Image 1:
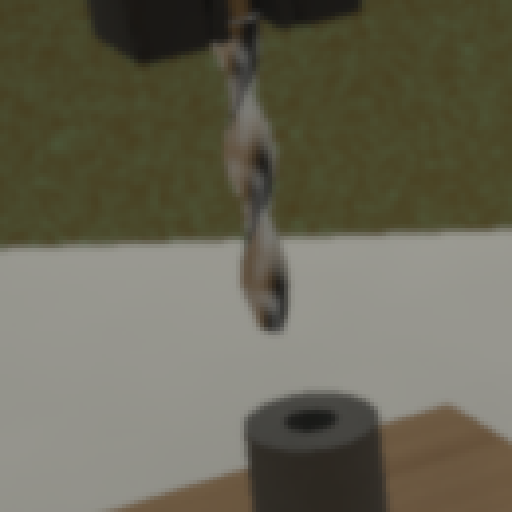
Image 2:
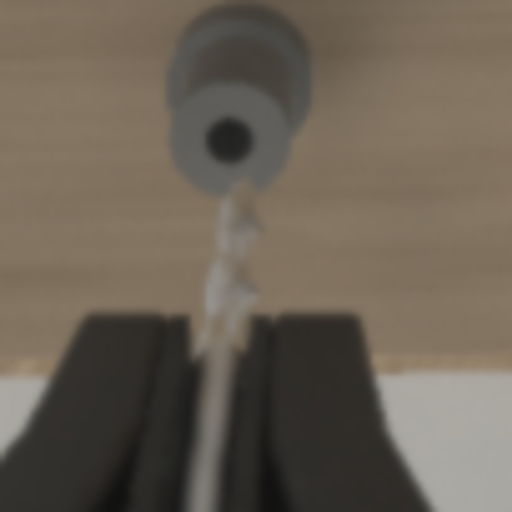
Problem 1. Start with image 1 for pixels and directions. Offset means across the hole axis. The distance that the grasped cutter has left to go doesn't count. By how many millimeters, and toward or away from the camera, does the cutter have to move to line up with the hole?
1.4 mm toward the camera.
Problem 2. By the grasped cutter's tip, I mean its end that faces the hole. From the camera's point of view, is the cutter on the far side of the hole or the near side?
The far side
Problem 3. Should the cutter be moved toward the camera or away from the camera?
toward the camera
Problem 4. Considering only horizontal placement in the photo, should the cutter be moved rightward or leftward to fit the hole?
It should be moved rightward.
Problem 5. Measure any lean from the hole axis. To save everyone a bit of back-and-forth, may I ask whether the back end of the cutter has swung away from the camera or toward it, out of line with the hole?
Away
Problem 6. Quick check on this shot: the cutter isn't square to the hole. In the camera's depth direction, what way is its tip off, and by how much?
Toward the camera, 3°
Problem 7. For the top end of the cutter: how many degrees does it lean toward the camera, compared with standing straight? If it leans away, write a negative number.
-3°
